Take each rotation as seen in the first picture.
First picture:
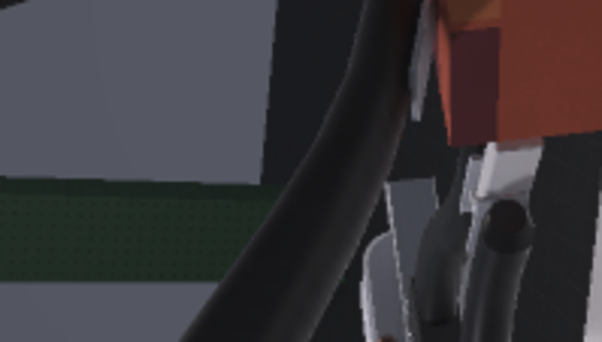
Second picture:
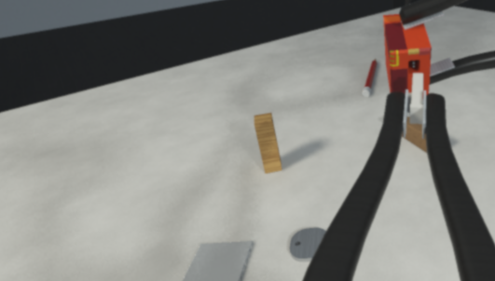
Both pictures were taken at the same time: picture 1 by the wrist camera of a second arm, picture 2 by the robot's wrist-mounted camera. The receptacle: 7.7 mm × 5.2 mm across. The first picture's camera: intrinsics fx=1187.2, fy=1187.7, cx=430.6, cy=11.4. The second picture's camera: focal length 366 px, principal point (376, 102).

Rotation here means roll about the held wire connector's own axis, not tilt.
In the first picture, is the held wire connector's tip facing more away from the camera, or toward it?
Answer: toward

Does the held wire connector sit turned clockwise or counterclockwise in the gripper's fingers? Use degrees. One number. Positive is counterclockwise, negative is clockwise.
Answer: 0

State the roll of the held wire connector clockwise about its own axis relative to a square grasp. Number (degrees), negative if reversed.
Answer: 0
